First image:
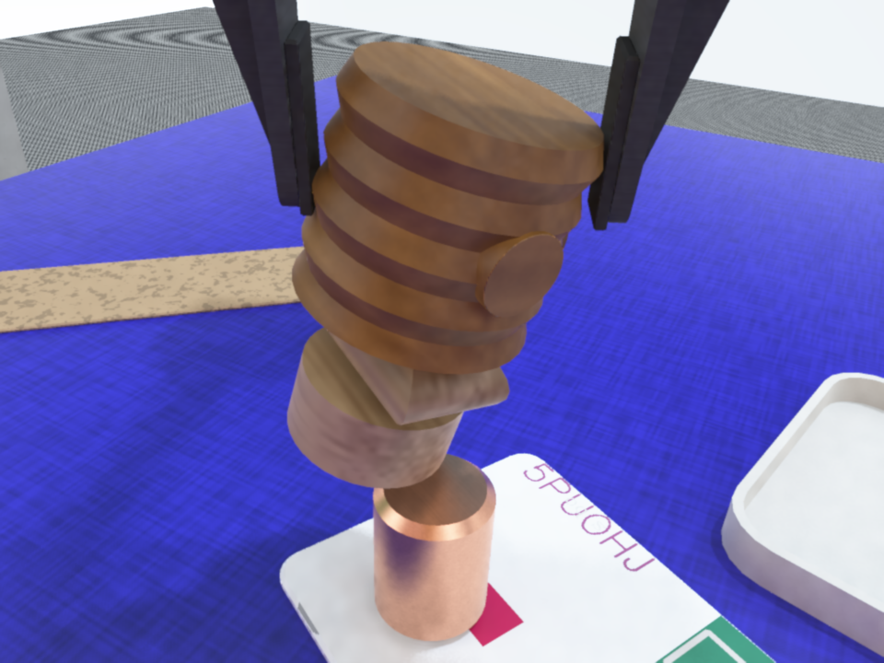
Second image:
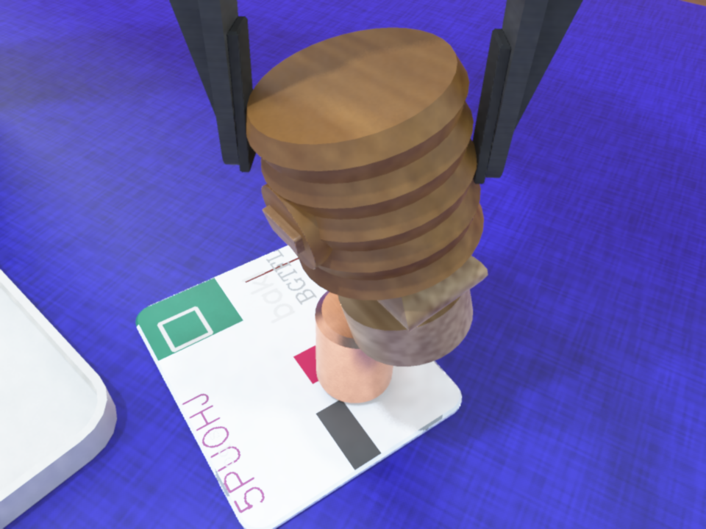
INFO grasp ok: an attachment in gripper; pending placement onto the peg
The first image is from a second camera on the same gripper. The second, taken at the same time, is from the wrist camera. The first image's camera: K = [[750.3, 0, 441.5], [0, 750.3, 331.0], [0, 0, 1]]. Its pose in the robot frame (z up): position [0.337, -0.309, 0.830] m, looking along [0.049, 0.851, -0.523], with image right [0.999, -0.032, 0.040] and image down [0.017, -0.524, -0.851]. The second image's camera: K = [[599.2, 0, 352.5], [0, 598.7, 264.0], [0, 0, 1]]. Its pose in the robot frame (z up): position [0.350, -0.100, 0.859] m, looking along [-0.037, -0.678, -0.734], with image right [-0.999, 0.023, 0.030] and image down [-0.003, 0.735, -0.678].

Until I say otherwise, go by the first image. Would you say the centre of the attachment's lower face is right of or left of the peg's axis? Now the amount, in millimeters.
13.1 mm left
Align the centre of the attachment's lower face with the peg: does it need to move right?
Yes
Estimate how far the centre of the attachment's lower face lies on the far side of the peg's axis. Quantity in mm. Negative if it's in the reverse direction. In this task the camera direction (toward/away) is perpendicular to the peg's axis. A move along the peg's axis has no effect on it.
+8.2
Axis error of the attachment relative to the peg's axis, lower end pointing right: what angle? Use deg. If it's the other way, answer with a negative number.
-15
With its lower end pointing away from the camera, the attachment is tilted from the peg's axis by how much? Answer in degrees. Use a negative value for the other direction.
+2
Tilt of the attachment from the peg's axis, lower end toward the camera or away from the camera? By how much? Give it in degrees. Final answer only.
2 deg away
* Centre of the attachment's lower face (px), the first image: (368, 428)
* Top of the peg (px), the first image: (435, 486)
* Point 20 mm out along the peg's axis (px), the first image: (439, 403)
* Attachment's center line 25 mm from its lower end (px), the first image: (403, 325)
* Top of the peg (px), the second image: (357, 309)
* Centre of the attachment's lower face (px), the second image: (410, 315)
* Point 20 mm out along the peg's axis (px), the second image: (360, 259)
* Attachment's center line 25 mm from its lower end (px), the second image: (392, 247)
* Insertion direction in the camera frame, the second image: [-0.03, 0.68, 0.73]
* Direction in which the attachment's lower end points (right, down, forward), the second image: [0.23, 0.68, 0.69]
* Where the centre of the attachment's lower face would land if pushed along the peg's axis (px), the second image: (407, 333)
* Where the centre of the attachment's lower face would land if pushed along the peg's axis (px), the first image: (368, 457)
